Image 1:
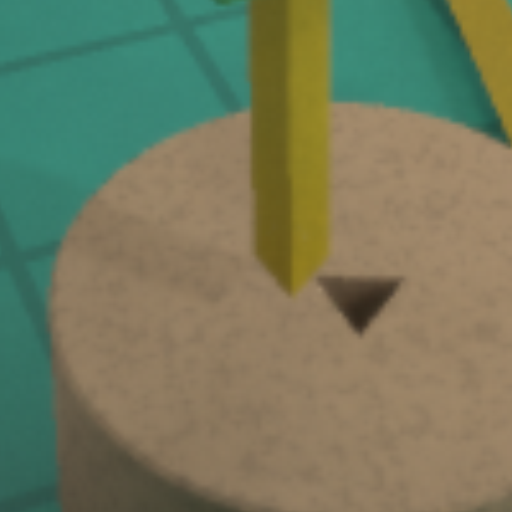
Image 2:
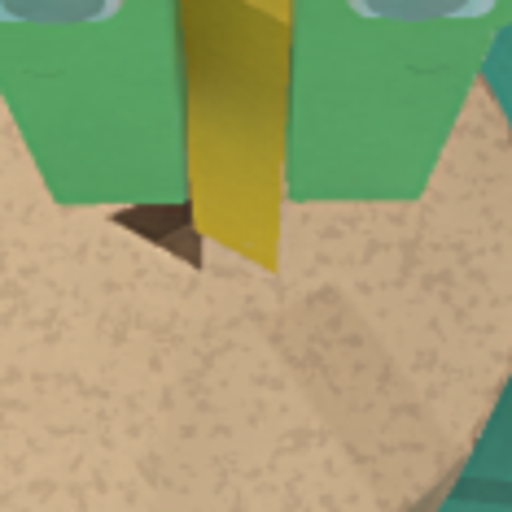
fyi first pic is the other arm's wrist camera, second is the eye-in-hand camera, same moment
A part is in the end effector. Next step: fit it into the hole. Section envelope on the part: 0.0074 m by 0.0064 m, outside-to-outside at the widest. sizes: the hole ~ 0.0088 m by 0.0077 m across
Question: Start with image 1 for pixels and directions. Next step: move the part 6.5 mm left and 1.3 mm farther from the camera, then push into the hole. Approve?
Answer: Not yet. That move goes the wrong way. Swing the part's top 2° right and 4° closer to the camera, pivoting on its tip. Shift the part 6.5 mm right and 1.3 mm farther from the camera. Then guide it straight in.
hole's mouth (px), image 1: x=359, y=295
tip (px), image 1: x=292, y=269
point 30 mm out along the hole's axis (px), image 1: x=373, y=52
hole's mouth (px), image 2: x=171, y=218
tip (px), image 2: x=249, y=229
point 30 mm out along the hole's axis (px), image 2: x=156, y=77
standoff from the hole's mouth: 4.3 mm
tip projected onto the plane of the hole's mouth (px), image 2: x=249, y=246
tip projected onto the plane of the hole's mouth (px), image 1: x=291, y=301
